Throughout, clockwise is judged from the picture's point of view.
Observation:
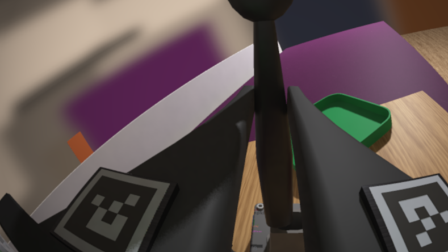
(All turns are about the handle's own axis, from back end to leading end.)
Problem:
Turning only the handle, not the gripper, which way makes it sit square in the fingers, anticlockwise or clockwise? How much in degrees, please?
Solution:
Clockwise, 9 degrees
